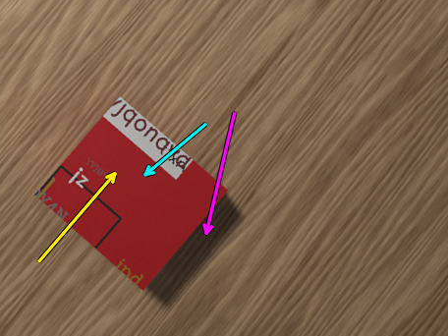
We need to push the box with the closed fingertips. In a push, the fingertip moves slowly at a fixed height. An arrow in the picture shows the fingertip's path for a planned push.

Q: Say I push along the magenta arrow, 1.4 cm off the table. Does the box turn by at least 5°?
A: Yes.
